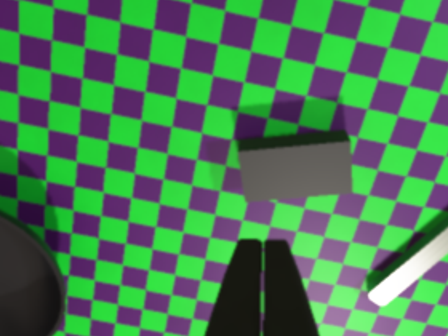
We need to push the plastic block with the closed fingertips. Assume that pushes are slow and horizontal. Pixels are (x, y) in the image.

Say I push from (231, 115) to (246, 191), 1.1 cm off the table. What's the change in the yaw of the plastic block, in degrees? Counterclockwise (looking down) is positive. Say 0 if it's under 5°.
42
